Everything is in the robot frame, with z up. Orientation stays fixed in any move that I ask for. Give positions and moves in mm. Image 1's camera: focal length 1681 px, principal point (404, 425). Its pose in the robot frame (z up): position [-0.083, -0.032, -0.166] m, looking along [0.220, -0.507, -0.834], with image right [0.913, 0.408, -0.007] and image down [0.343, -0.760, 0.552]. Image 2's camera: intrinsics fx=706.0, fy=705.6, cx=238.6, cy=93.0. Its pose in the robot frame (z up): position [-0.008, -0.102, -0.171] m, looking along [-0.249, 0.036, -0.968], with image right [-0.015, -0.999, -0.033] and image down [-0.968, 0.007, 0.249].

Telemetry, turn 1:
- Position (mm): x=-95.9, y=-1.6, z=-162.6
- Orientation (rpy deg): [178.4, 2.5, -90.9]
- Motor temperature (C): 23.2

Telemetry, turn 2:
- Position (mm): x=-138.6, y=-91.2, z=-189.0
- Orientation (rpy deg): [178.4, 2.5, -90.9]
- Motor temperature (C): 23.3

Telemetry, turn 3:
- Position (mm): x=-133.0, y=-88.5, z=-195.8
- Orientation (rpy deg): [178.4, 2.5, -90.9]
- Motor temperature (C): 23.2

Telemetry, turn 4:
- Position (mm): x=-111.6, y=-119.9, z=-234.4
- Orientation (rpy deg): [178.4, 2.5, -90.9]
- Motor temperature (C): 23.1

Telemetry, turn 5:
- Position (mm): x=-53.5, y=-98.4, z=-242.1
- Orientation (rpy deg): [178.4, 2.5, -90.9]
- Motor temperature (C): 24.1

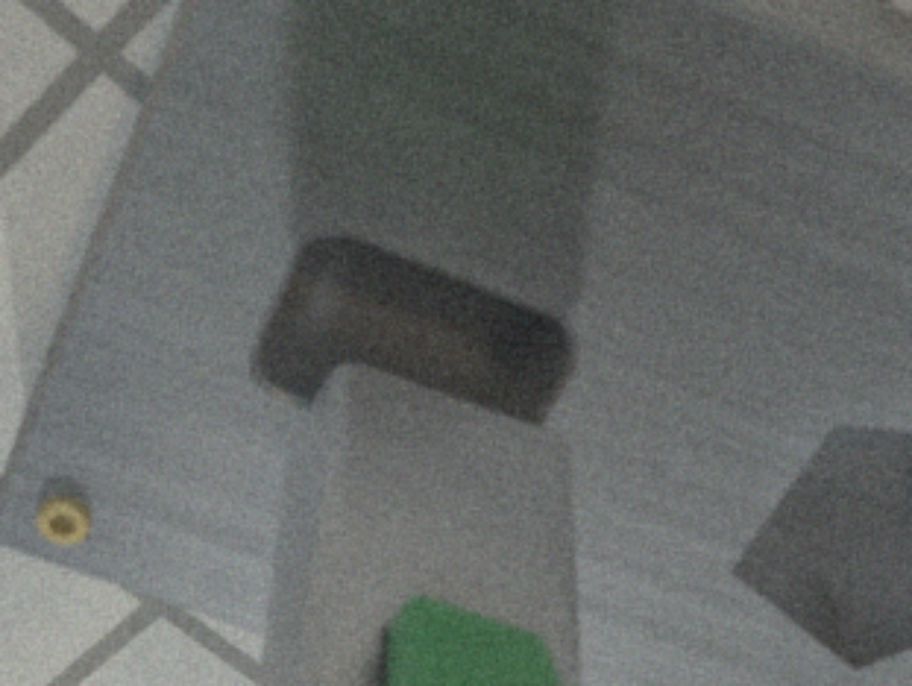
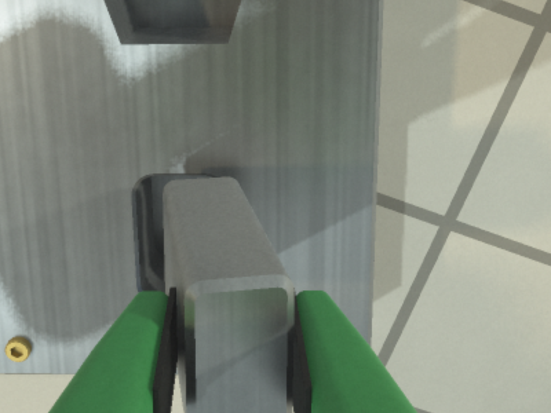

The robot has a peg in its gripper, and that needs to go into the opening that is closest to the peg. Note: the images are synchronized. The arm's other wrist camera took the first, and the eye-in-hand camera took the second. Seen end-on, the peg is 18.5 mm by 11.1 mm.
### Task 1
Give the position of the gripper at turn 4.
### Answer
x=-111.6, y=-119.9, z=-234.4

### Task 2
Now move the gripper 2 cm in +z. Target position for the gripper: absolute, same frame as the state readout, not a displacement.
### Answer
x=-53.5, y=-98.4, z=-222.1
